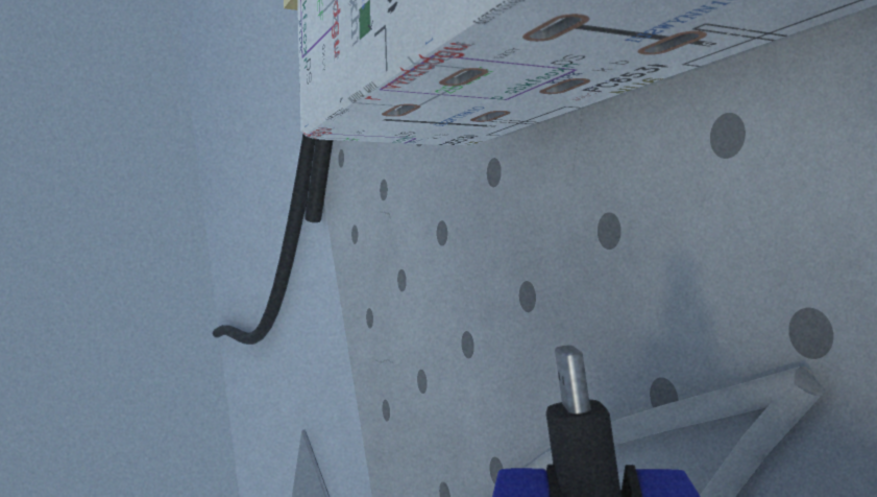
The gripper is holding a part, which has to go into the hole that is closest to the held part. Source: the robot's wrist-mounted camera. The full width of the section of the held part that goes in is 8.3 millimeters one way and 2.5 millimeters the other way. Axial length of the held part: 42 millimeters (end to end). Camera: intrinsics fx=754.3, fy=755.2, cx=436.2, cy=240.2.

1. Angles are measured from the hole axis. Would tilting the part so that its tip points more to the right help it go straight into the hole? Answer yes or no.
yes
